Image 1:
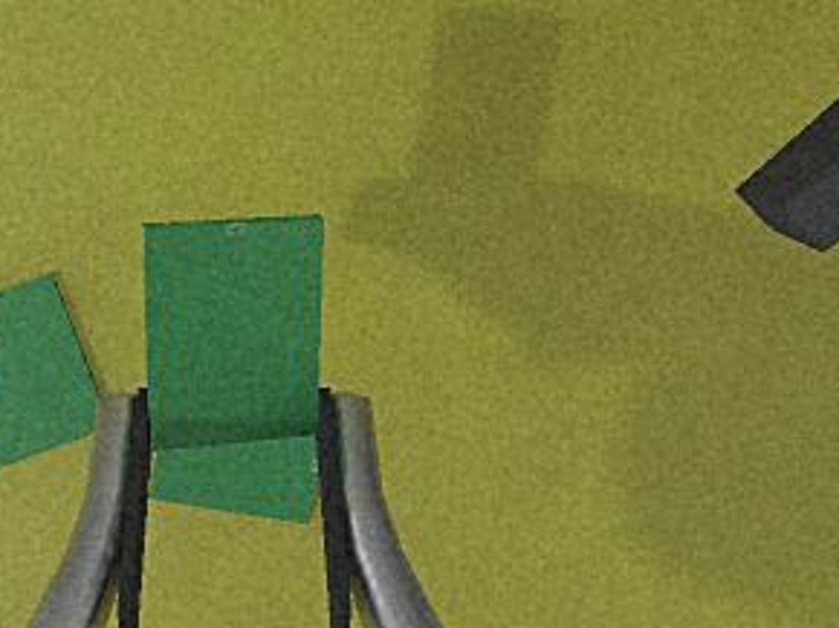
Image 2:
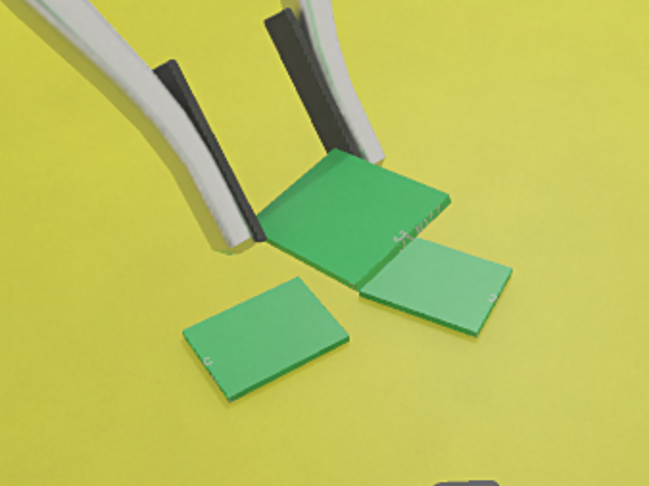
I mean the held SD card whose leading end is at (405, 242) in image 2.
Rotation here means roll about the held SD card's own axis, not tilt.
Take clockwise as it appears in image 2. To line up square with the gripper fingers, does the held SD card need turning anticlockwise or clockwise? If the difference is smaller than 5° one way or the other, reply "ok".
Clockwise

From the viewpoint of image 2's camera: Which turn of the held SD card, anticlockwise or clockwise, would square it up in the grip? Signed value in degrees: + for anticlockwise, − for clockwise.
-12

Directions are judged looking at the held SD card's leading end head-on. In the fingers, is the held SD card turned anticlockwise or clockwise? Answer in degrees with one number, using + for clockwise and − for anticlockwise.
-12

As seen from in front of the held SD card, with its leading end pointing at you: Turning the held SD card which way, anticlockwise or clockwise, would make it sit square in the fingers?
Clockwise
